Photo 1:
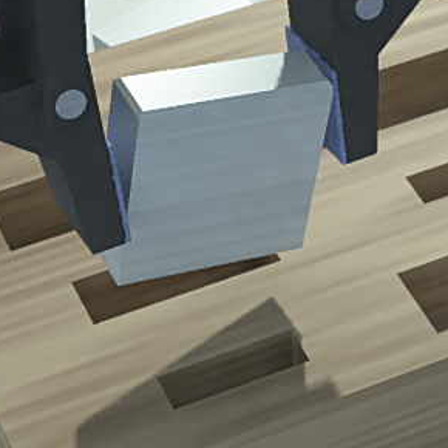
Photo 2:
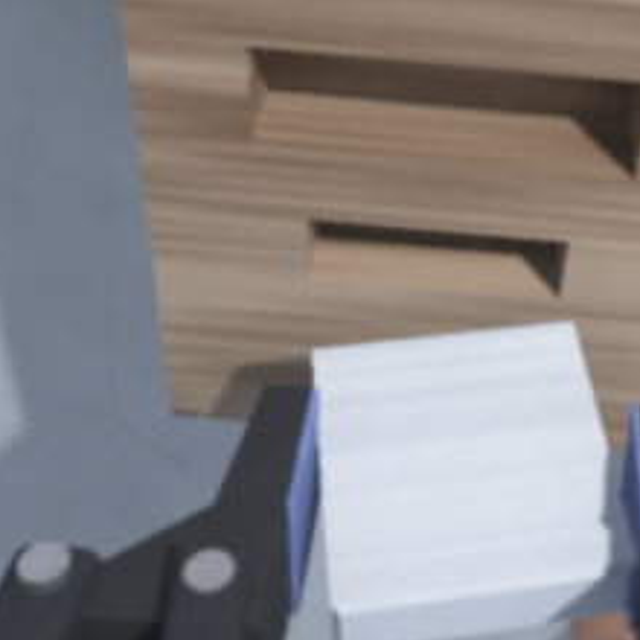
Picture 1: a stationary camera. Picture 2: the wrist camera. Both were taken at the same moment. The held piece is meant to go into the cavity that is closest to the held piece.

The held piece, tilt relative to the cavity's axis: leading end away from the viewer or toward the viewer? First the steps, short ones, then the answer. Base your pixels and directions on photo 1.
If it were straight, the held piece would be seen about 46° from end-on
It's seen about 50° from end-on
Its tail end leans 50 - 46 = 4° away from the viewer, so its leading end points toward the viewer
Answer: Toward
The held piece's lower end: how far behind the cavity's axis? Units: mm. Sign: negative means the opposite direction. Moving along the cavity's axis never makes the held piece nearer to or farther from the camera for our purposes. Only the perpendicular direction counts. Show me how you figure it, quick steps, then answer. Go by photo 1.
Photo 1: leading end at [198, 250], cavity at [176, 271]
Photo 2: leading end at [443, 355], cavity at [436, 260]
Let g be the gap along the axis, d the offset away from photo 1's camera, and s the offset to the right in photo 1
s ≈ 3.8 mm
In photo 1 it looks 2.8 mm out along the axis: 0.71 g + 0.7 d - 0.01 s = 2.8
In photo 2 it looks 11.6 mm out along the axis: 0.73 g - 0.66 d + 0.19 s = 11.6
Solving: g = 9.7 mm, d = -5.8 mm
Answer: -5.8
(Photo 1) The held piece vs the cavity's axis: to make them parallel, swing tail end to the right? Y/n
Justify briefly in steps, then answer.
Leading end at [198, 250]
30 mm back along its center line: [222, 98]
If it were straight, that would be at [182, 106]
The difference has a component of 41.1 px to the right
At about 6.75 px/mm, that's 41.1 / 6.75 = 6.1 mm
Its tail end leans asin(6.1 / 30) = 12° that way, so its leading end points to the left
Answer: No
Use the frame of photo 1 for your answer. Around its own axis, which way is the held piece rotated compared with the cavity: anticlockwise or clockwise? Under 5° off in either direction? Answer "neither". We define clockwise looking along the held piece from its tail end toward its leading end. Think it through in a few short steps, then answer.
Across its leading end, its midline runs from [110, 268] to [283, 233]
Matched to the cavity, that would run from [108, 265] to [284, 235]
So it's rolled about 2° anticlockwise
Answer: neither
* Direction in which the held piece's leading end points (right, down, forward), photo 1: [-0.18, 0.75, 0.63]
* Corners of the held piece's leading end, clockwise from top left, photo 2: [319, 348], [564, 321], [559, 362], [322, 390]
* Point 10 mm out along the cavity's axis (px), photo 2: [429, 320]
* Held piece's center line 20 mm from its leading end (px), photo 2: [467, 497]
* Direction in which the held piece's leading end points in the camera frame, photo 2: [-0.18, -0.64, 0.75]
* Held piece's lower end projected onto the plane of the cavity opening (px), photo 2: [448, 296]
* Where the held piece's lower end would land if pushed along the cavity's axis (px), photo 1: [203, 293]
